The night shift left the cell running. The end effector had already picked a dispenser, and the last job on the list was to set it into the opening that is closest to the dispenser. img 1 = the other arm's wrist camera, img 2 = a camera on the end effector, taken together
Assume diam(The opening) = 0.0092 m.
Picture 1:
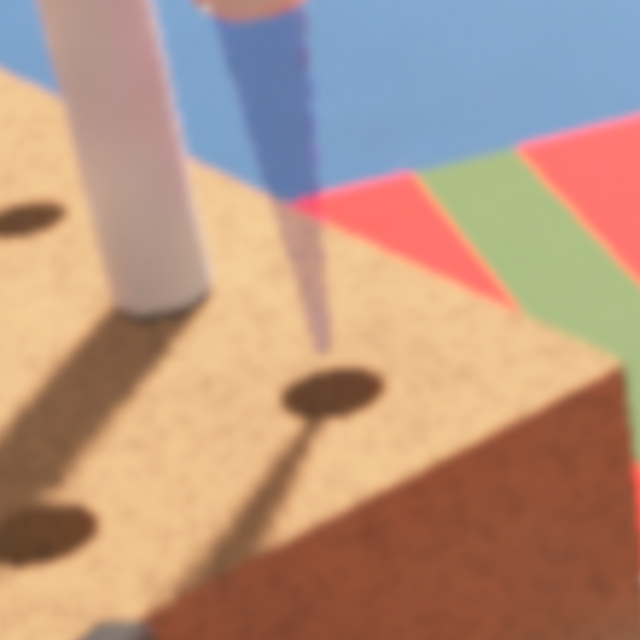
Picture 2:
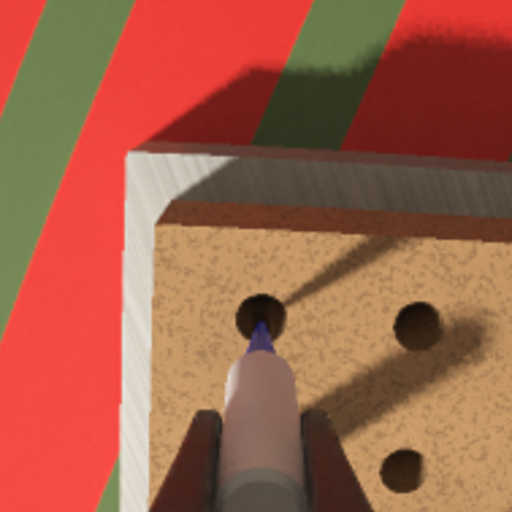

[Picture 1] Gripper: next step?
It's lined up and straight, so guide it straight in.
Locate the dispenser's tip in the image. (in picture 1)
(324, 351)
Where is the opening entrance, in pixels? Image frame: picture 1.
(333, 393)
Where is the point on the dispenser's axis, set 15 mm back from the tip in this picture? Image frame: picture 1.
(293, 189)
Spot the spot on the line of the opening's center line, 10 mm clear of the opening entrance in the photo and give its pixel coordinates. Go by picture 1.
(312, 288)
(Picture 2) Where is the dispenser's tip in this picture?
(261, 325)
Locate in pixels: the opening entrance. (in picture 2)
(261, 319)
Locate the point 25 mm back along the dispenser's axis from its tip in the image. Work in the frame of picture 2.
(261, 368)
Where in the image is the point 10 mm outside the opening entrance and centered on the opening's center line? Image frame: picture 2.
(261, 334)
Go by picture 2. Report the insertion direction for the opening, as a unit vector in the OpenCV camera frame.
[0.00, -0.23, 0.97]
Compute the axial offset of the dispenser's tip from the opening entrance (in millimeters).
4.0
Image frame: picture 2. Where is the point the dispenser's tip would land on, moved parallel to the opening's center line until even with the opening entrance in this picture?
(261, 319)
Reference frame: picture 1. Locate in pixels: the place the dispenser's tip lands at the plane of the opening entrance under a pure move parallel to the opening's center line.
(332, 392)
